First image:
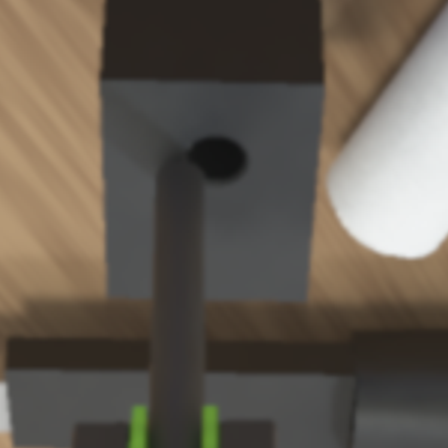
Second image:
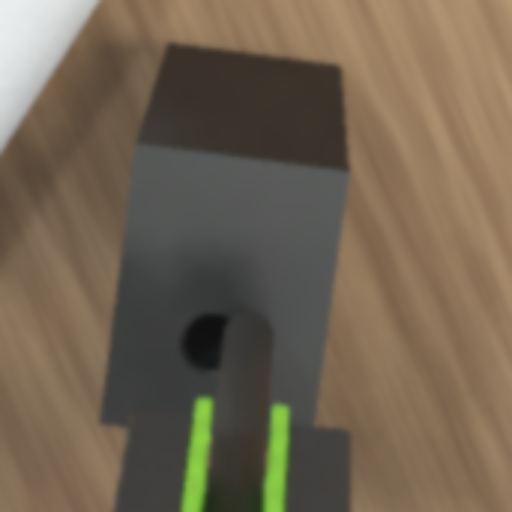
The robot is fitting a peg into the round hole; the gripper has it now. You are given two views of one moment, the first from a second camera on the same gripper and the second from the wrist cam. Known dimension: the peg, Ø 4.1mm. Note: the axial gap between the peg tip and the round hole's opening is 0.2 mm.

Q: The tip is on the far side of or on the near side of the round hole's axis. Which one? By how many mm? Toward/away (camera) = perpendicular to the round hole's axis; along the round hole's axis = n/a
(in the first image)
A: far side, 1.4 mm

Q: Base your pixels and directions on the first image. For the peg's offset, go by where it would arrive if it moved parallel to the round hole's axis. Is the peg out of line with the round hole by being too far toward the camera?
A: No
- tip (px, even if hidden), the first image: [180, 175]
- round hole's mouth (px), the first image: [215, 161]
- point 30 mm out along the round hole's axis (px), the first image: [213, 440]
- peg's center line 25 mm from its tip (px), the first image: [176, 402]
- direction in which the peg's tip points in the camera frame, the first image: [-0.01, -0.80, 0.61]
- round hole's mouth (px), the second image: [212, 344]
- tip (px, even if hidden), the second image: [249, 333]
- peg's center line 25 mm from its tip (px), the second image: [236, 473]
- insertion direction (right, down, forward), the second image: [-0.01, -0.09, 1.00]
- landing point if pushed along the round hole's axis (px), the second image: [249, 332]
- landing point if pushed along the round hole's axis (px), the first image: [180, 173]

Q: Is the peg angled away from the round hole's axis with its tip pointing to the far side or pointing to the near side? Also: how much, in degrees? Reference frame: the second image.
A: 0 degrees
